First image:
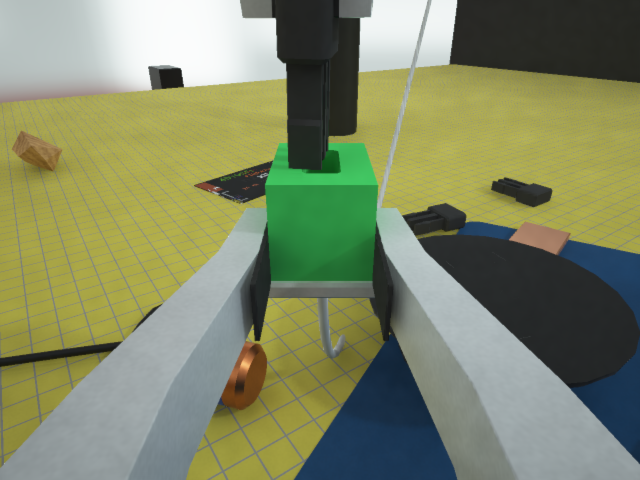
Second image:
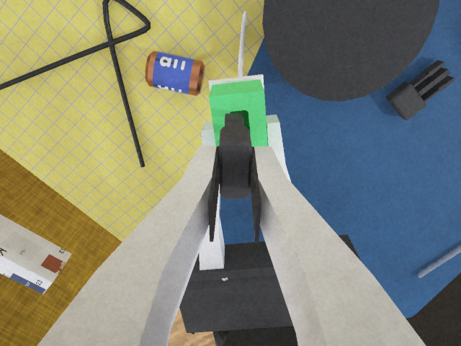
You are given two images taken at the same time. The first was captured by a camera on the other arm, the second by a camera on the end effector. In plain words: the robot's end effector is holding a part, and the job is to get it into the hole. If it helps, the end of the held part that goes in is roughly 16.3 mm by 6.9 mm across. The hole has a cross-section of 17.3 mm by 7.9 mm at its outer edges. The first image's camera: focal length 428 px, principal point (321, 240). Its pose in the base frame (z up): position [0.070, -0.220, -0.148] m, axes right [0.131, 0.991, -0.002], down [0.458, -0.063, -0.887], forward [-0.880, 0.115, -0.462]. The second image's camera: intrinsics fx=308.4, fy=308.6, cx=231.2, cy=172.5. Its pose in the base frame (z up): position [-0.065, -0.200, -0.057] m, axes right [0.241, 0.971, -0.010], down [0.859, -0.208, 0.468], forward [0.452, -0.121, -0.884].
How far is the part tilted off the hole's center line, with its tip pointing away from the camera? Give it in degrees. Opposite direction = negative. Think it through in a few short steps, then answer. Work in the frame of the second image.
If it were straight, the part would be seen about 20° from end-on
It's seen about 21° from end-on
Its rear end leans 21 - 20 = 1° away from the camera, so its tip points towards the camera
Answer: -1
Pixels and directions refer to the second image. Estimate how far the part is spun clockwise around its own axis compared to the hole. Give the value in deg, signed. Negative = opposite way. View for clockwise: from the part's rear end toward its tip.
+7
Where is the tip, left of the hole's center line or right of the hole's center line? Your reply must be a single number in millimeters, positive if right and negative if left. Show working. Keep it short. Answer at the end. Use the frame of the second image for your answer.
Tip at (233, 130), hole at (240, 131)
Gap along the axis ≈ 0.4 mm
Pushed straight in, it lands at (233, 130)
Its miss has a component of 6.7 px left
Scale that way ≈ 2.46 px/mm
Offset = 6.7 / 2.46 = 2.7 mm
Answer: -2.7
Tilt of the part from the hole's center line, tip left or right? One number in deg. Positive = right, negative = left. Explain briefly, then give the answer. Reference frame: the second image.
Tip at (233, 130)
30 mm back along its center line: (235, 165)
If it were straight, that would be at (233, 163)
The difference has a component of 1.6 px right
At about 3.13 px/mm, that's 1.6 / 3.13 = 0.5 mm
Its rear end leans asin(0.5 / 30) = 1° that way, so its tip points left
Answer: -1
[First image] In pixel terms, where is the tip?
(309, 158)
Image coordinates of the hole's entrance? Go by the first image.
(321, 160)
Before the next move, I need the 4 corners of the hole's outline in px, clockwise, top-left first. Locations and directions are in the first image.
(305, 150), (338, 150), (341, 173), (302, 173)
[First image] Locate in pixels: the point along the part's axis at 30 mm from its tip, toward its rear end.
(309, 4)
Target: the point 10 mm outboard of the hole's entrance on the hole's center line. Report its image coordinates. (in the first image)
(321, 114)
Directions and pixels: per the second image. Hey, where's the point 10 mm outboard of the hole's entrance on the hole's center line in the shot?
(240, 140)
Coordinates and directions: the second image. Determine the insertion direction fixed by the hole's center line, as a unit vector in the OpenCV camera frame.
[0.01, -0.47, 0.88]
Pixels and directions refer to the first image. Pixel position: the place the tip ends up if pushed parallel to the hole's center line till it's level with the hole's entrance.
(309, 159)
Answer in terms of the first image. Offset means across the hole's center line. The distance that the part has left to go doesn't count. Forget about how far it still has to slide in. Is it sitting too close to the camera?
No
